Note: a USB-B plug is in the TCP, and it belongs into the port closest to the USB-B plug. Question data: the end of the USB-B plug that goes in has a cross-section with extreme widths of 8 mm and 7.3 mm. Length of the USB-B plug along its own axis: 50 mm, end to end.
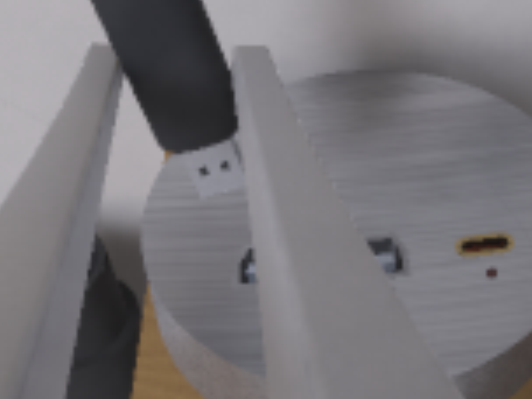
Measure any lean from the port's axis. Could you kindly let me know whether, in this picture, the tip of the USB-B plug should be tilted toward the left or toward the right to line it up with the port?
The tip should be tilted toward the left.

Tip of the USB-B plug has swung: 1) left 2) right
2

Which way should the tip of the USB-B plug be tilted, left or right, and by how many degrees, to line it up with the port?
Left, 12 degrees

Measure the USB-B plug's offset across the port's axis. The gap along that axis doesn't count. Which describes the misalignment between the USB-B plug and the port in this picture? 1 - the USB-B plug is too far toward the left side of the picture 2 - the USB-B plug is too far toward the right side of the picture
1

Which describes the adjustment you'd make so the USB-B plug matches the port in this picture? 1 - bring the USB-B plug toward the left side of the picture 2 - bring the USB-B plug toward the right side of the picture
2

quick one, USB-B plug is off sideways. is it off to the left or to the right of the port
to the left

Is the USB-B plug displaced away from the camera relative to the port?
Yes

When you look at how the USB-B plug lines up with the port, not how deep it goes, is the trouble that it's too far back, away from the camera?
Yes

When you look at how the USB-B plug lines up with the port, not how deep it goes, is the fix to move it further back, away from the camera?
No
